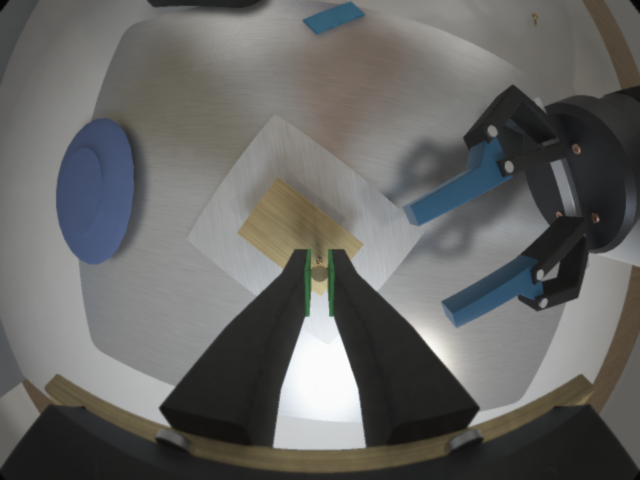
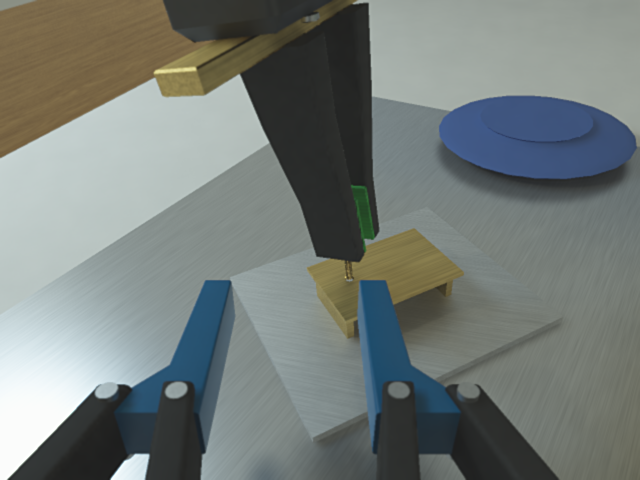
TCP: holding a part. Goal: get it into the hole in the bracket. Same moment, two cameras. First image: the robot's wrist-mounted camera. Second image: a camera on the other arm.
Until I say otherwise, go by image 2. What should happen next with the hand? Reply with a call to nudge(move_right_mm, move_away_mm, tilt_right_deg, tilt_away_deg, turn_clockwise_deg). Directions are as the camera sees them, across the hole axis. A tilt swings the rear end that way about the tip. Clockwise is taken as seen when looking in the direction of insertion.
nudge(0.1, -0.2, 0, 0, 0)

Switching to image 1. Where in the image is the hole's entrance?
[319, 260]

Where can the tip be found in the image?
[319, 260]

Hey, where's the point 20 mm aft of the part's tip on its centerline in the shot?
[319, 271]

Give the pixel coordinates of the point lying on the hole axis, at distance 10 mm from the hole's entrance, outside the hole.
[319, 265]

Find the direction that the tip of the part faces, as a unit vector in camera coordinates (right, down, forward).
[0.00, -0.15, 0.99]

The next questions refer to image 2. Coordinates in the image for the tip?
[349, 277]

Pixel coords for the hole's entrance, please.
[349, 278]

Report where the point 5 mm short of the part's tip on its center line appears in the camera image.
[348, 268]

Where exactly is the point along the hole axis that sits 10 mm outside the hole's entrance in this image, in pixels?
[348, 259]

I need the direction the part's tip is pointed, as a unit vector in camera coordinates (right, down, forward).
[0.08, 0.79, 0.61]

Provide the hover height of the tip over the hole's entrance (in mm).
0 mm

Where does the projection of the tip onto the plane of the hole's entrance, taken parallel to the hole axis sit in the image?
[349, 278]

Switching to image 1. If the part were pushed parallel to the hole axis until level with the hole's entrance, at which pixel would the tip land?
[319, 260]
